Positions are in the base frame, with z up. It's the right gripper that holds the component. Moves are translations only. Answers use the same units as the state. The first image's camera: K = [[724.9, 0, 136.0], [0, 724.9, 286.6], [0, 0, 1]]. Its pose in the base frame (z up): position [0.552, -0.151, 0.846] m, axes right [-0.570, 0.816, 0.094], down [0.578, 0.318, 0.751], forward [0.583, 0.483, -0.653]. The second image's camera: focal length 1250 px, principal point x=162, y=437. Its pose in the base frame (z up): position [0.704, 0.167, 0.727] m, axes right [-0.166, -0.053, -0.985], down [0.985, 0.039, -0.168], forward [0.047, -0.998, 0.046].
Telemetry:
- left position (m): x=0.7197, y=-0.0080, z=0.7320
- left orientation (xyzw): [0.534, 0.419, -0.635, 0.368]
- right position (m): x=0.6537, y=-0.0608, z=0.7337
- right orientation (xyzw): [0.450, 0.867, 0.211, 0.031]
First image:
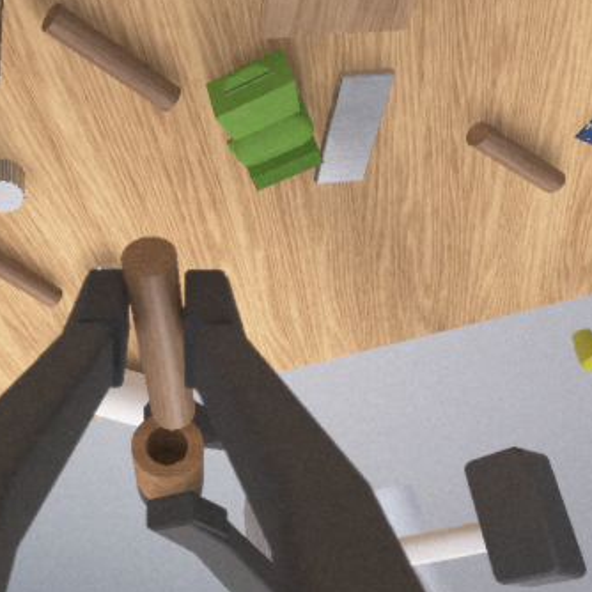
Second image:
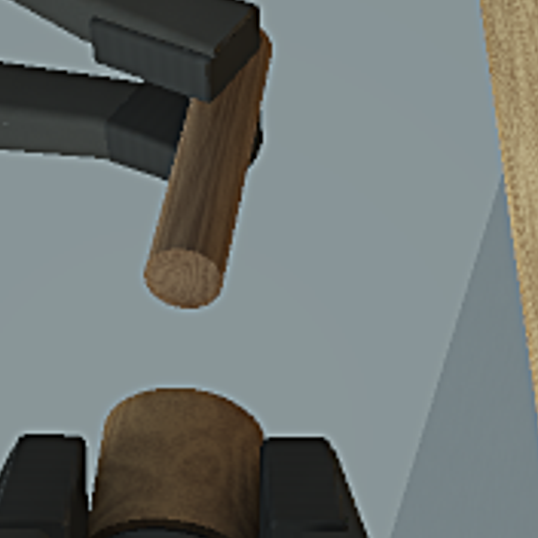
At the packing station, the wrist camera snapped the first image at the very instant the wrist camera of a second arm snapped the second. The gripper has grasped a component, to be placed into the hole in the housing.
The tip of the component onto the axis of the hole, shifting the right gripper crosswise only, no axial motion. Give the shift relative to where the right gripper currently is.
x=0.0014, y=-0.0020, z=-0.0033
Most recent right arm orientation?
[0.450, 0.867, 0.211, 0.031]
